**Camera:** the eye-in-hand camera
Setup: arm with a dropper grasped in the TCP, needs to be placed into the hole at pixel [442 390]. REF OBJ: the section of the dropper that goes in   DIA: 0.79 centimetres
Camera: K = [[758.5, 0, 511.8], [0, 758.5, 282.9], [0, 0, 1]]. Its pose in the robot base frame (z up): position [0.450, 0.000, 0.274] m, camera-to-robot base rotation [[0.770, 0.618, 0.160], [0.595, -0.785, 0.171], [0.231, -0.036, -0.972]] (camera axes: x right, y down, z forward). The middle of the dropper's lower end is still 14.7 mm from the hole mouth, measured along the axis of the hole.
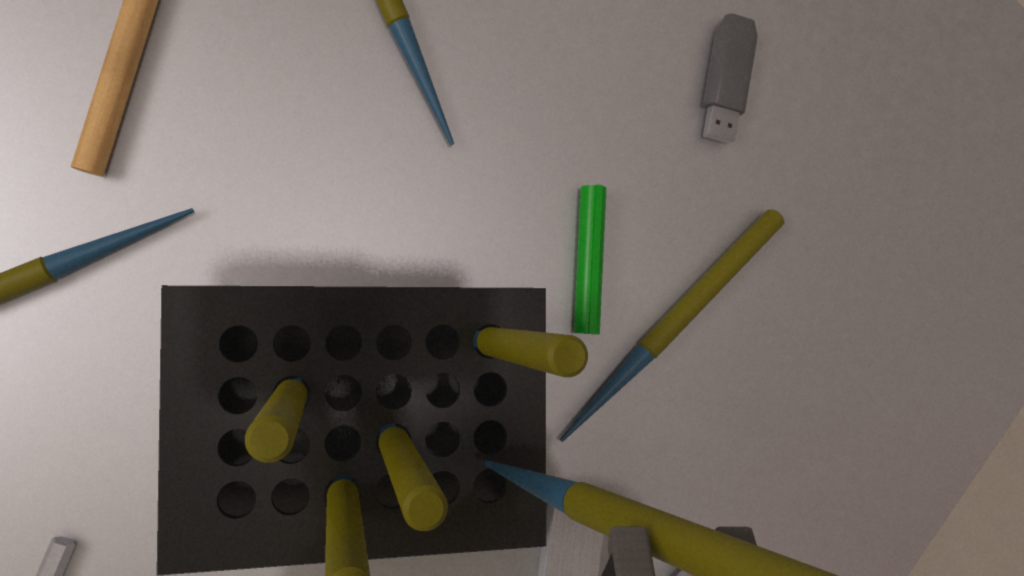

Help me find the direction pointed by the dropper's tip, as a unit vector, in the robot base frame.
[-0.20, -0.15, -0.97]
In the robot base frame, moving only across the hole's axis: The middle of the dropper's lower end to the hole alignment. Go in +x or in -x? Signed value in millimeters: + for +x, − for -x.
-19.9
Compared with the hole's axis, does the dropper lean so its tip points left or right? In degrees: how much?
Left, 14°
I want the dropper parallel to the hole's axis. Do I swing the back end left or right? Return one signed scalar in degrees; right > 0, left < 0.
-14
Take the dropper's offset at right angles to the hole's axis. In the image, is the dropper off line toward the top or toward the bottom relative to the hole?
Toward the bottom
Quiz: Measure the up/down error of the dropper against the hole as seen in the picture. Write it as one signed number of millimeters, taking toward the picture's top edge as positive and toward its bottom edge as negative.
-19.0 mm
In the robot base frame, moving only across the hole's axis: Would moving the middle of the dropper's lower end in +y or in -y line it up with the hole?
+y
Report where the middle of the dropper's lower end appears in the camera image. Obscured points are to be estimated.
(487, 463)
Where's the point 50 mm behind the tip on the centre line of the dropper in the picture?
(585, 503)
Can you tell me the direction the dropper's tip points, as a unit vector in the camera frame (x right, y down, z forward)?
[-0.46, 0.03, 0.89]
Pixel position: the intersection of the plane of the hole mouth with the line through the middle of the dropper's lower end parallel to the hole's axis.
(477, 453)
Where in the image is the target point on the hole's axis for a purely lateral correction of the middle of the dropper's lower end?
(450, 395)
